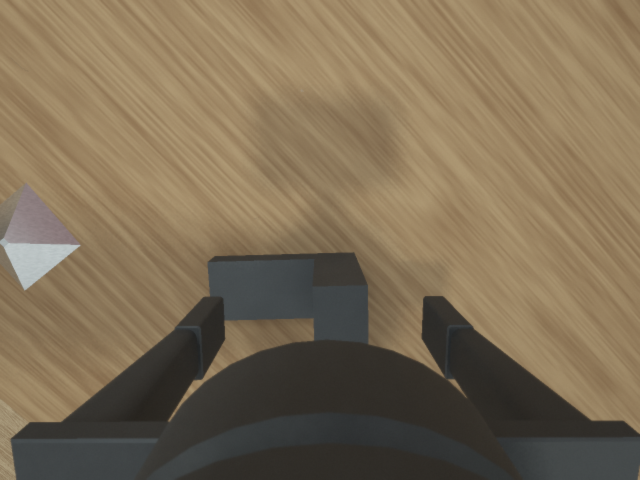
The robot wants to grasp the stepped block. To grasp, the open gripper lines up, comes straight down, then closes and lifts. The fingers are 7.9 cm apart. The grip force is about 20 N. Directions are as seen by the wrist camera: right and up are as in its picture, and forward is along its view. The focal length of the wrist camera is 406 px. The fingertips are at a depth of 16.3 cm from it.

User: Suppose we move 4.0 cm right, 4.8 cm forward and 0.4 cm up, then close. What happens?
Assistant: A finger hits the stepped block on the way in.
